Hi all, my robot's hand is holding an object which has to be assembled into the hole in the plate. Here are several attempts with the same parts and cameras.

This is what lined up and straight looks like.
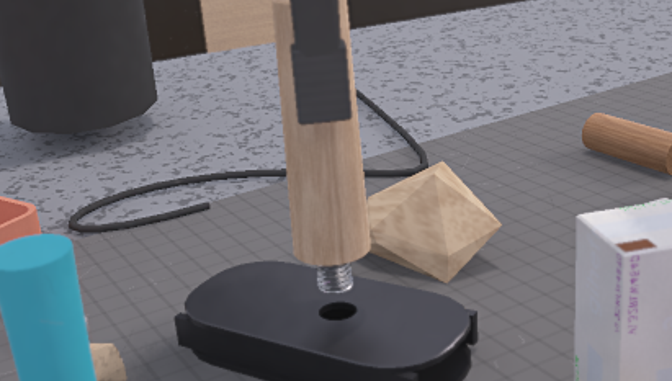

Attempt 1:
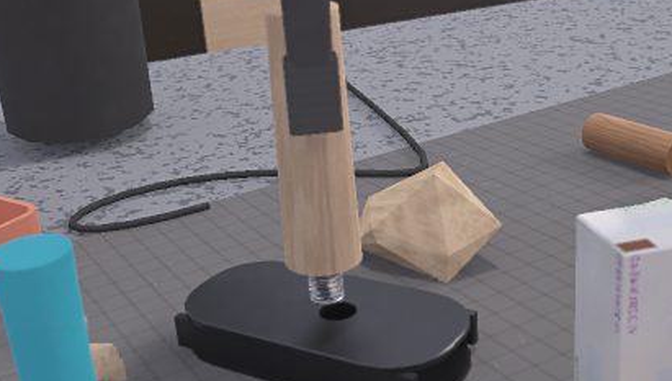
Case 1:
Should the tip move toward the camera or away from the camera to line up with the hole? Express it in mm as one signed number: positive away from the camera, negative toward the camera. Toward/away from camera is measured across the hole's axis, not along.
0
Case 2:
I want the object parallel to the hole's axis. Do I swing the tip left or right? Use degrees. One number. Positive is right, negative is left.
0.3
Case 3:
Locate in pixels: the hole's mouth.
(337, 311)
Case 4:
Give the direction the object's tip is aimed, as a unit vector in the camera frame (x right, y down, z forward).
[0.09, 0.92, 0.38]

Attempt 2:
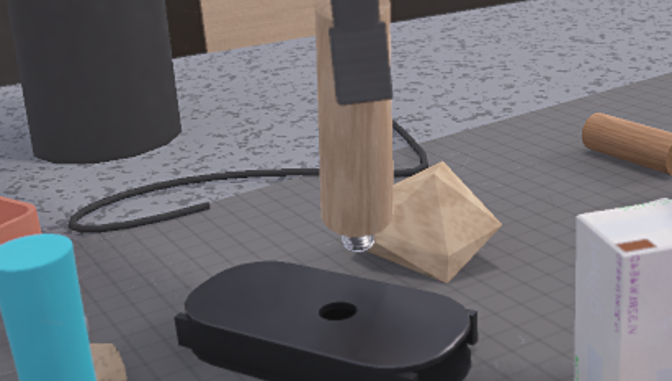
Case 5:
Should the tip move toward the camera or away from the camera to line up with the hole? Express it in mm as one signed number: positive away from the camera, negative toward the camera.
-24
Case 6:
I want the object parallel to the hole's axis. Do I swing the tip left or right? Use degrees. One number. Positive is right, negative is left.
2.1
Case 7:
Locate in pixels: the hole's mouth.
(337, 311)
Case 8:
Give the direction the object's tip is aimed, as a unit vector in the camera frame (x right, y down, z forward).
[0.05, 0.74, 0.67]

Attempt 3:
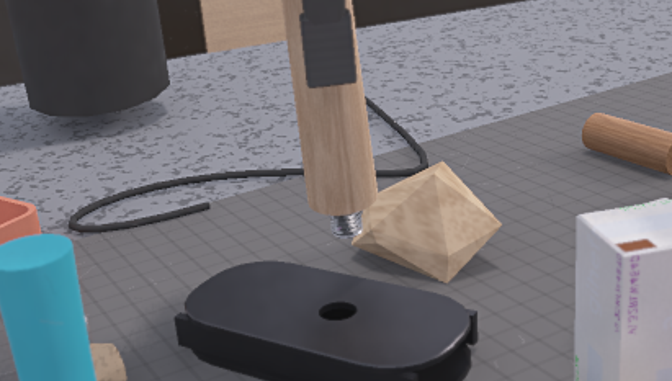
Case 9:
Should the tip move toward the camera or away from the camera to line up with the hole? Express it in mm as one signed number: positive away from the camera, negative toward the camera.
-32
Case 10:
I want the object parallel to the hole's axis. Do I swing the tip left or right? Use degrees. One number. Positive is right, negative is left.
-2.5
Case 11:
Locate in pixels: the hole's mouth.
(337, 311)
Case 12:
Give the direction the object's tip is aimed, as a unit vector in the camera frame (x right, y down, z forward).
[0.13, 0.86, 0.49]

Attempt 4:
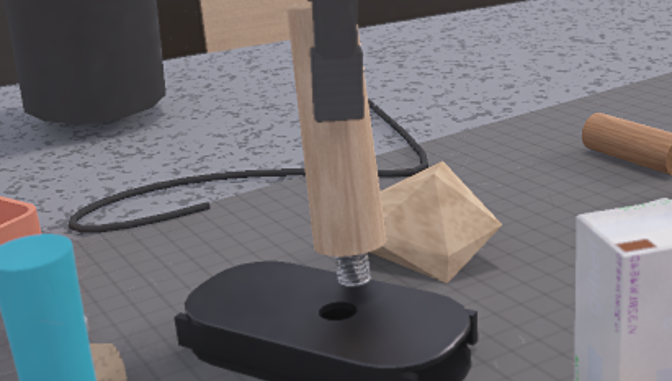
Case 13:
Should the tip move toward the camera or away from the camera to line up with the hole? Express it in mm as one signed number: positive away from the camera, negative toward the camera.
-15
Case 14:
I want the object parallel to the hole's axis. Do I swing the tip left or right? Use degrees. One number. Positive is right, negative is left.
-2.1
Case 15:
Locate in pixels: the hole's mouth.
(337, 311)
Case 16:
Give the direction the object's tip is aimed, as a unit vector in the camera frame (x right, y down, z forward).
[0.13, 0.94, 0.30]

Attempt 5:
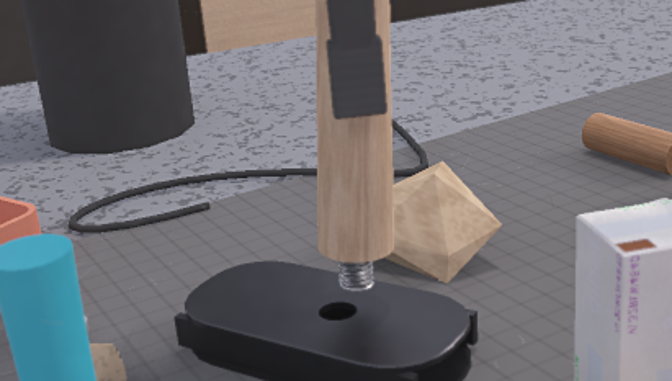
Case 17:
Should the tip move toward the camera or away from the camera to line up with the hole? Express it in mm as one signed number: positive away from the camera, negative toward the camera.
-3
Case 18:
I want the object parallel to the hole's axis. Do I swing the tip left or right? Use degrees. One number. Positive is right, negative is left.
3.5
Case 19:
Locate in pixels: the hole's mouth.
(337, 311)
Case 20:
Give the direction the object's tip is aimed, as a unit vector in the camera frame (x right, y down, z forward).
[0.03, 0.92, 0.39]
